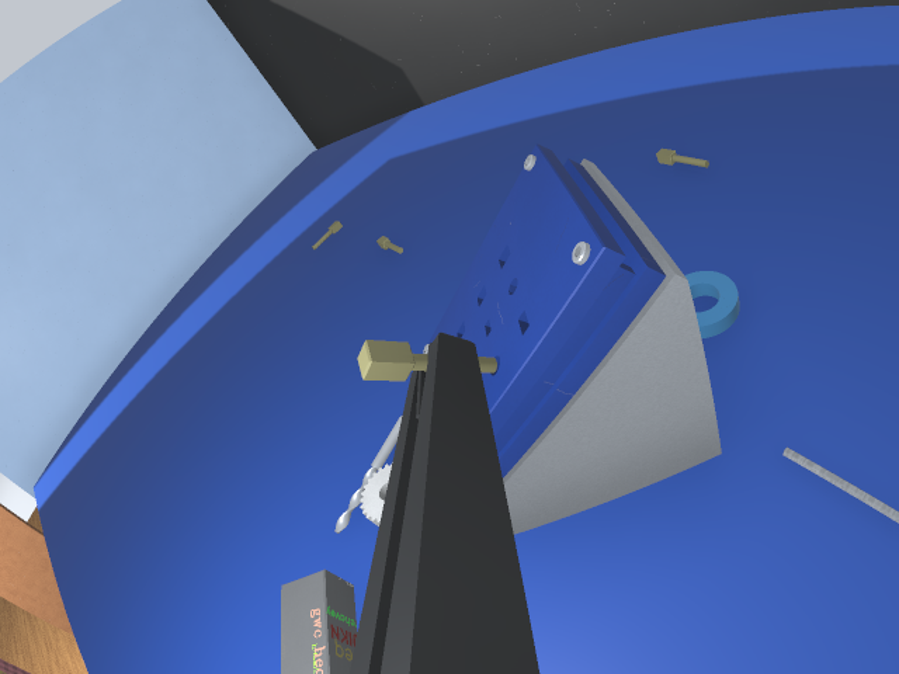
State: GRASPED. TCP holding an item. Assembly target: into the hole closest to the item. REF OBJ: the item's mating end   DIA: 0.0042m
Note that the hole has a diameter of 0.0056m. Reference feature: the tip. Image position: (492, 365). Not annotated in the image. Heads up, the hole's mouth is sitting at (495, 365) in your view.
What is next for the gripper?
Tilt the item's tail end 12° up in the image and 12° away from the camera, pivoting on its tip. Then guide it straight in.

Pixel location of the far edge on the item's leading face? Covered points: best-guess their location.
(488, 364)

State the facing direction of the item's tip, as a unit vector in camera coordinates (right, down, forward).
[0.88, 0.06, 0.48]

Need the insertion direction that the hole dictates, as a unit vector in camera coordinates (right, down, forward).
[0.92, 0.28, 0.29]

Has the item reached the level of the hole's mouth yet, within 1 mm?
yes

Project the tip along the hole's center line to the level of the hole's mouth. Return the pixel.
(495, 365)

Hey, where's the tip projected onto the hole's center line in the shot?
(492, 364)
